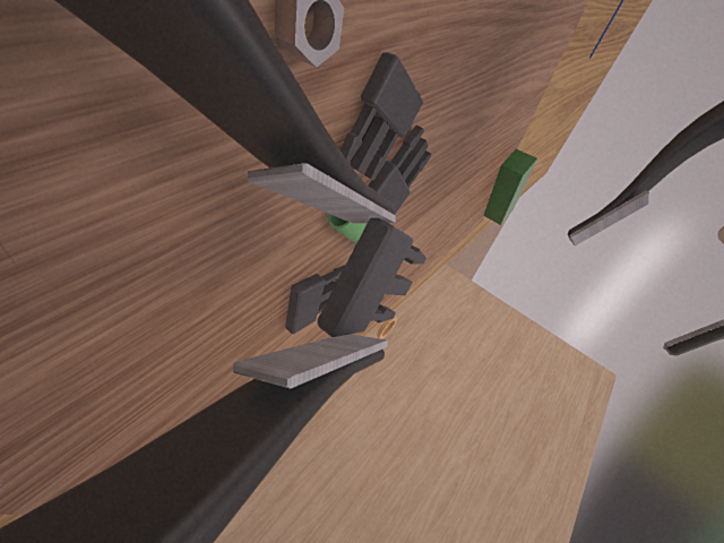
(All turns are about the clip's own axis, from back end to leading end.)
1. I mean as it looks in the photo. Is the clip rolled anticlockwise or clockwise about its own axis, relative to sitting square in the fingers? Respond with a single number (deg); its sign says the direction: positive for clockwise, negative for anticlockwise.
25.8
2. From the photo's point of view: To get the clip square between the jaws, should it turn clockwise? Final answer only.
No
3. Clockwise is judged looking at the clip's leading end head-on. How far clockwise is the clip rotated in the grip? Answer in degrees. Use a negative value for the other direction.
-25.8
